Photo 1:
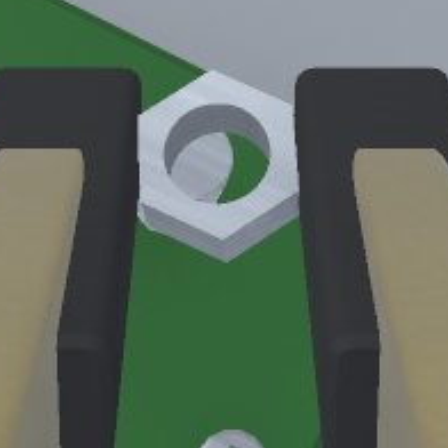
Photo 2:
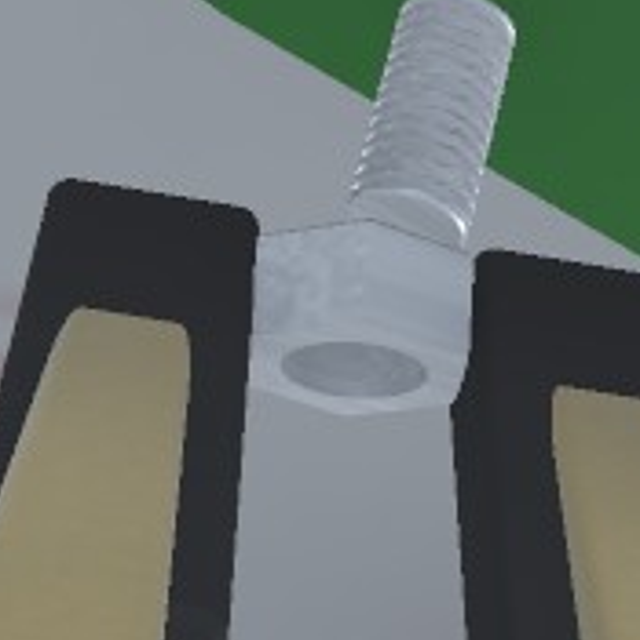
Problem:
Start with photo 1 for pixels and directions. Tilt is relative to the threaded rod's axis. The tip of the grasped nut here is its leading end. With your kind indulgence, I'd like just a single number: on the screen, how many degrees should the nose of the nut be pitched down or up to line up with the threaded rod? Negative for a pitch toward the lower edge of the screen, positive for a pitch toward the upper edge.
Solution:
+5.8°
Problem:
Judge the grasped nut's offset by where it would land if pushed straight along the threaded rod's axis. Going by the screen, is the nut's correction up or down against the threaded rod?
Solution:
The correction is up on the screen.
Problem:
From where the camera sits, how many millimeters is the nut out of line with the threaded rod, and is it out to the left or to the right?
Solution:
1.5 mm, to the right
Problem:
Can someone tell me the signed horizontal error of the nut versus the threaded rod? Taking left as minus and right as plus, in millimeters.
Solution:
+1.5 mm
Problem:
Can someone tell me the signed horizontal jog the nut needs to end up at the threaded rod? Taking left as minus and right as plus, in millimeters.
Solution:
-1.5 mm
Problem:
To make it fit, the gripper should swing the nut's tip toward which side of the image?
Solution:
Left
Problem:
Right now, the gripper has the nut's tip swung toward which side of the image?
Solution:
Right
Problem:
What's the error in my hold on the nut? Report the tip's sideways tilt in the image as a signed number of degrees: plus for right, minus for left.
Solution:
9.7°
